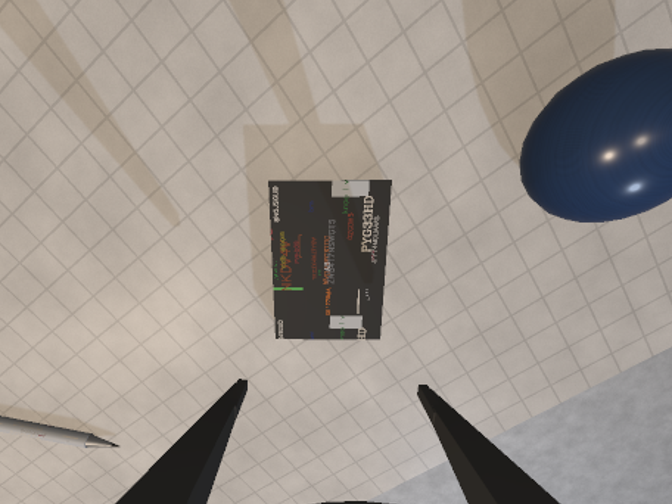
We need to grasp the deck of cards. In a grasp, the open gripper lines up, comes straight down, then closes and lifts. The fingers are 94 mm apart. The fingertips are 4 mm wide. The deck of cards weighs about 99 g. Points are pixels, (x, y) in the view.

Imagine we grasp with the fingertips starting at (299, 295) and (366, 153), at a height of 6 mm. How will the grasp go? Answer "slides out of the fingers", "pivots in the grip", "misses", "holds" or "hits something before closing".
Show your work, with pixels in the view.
Way in: a finger hits the deck of cards at (293, 300).
Answer: hits something before closing
